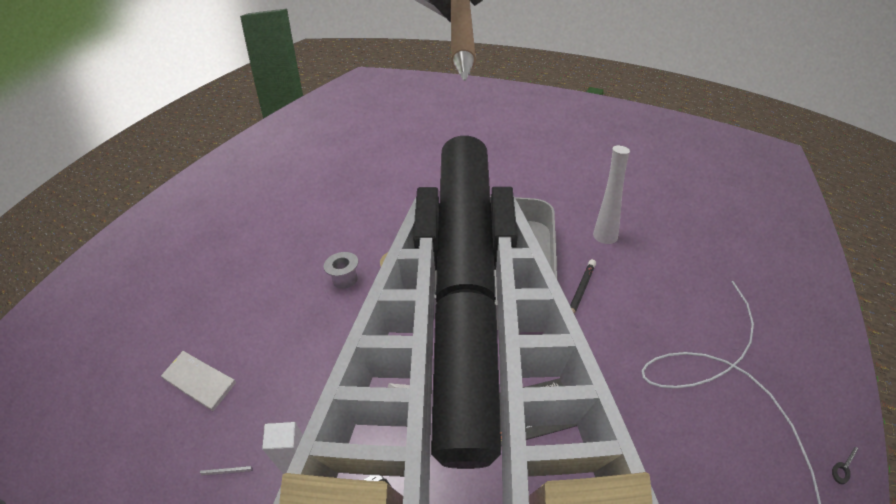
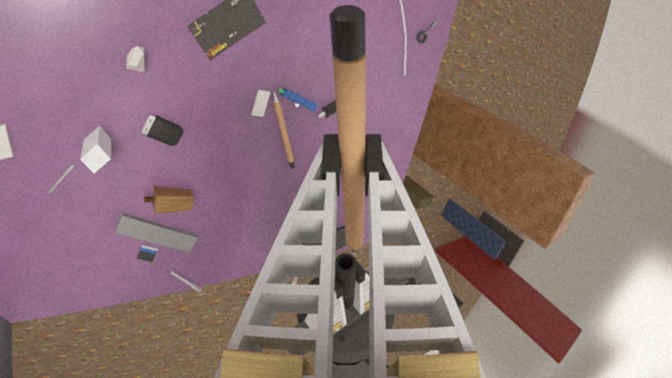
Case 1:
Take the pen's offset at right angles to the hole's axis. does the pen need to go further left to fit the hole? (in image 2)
yes

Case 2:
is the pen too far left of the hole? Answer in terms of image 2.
no

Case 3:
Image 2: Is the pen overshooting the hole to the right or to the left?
right

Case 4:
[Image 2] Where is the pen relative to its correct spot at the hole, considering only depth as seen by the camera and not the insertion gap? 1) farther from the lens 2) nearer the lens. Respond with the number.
2

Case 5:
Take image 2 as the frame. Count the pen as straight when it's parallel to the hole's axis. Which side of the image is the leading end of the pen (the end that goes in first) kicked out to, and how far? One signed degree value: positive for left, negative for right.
-2°
